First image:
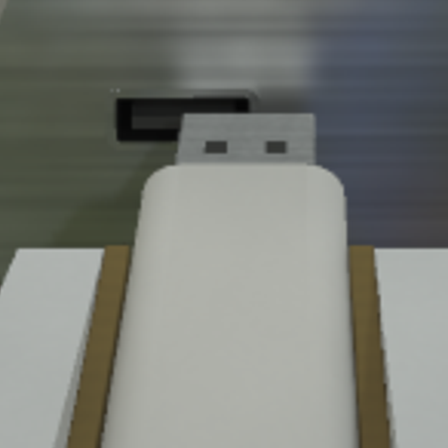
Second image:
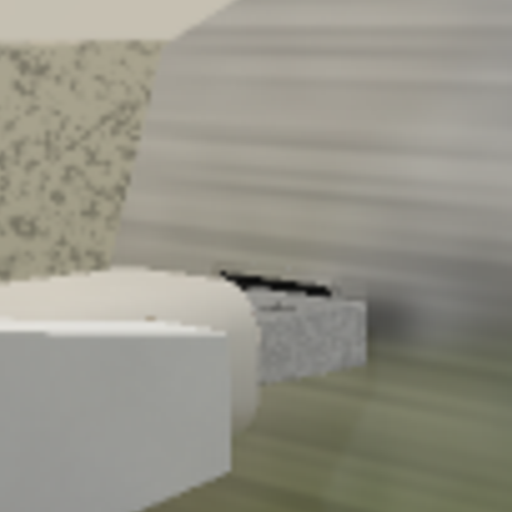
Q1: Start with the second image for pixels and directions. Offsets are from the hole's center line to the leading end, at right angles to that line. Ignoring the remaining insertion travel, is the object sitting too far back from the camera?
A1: No.
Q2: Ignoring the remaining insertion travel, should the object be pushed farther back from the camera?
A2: Yes.
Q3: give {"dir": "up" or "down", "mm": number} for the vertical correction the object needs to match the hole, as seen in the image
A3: {"dir": "up", "mm": 2}
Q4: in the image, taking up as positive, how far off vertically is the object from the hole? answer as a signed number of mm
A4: -2 mm
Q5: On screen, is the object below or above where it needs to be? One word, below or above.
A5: below
